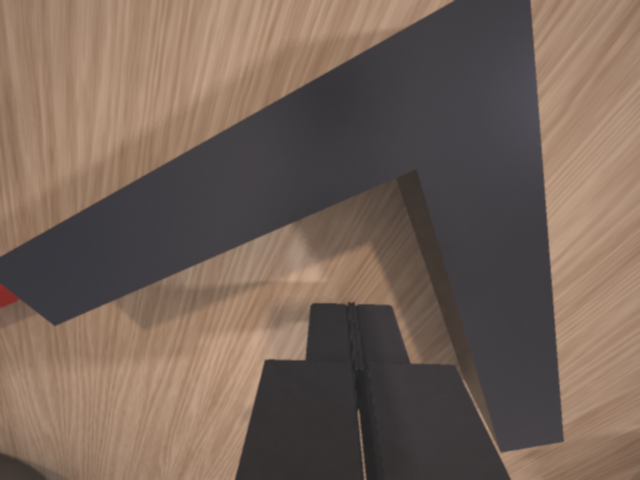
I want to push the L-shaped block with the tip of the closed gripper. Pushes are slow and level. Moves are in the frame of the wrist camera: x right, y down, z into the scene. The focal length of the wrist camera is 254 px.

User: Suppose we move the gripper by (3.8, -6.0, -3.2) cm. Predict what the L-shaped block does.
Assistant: It slides, and turns counterclockwise by about 30° (seen from above).

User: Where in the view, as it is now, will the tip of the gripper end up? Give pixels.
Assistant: (513, 131)

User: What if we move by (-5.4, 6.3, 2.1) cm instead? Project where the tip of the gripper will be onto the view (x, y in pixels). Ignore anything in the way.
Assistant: (229, 443)

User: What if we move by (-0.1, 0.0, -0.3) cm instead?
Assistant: (348, 325)

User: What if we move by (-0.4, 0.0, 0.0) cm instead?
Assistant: (338, 322)
